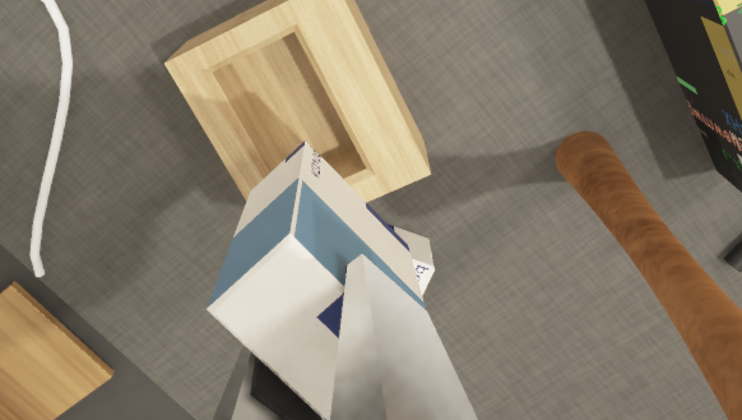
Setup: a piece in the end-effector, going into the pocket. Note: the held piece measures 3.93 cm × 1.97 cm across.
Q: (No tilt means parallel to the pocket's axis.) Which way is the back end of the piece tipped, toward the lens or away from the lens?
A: Toward the lens
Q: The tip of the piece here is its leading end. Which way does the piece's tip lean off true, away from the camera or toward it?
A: Away
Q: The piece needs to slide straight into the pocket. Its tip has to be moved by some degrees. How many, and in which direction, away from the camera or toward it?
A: 8 degrees, toward the camera.
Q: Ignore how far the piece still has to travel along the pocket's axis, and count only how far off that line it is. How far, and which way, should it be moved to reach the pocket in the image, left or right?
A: 15.4 mm left
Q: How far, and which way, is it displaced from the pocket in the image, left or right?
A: 15.4 mm right
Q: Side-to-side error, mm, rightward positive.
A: 15.4 mm
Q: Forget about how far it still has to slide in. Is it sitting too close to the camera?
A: No
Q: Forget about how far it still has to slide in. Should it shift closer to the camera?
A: Yes
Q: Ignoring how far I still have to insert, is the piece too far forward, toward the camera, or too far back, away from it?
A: It's too far back.
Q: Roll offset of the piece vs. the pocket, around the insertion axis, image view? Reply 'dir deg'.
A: ccw 17
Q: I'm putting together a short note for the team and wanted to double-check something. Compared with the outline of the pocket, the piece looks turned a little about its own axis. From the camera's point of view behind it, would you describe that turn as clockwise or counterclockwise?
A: Counterclockwise
